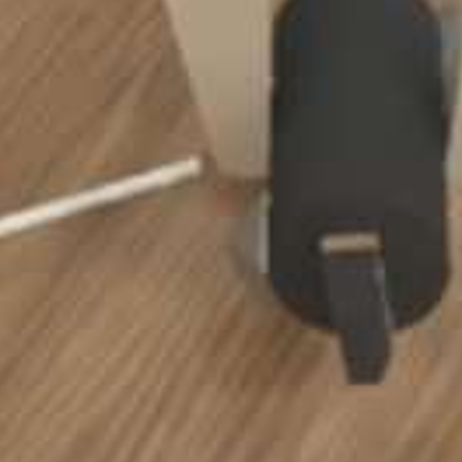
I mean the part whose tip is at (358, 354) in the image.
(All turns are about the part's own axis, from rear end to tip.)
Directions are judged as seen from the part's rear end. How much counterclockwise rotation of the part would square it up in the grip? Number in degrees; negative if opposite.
10
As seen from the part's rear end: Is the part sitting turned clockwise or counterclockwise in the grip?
clockwise
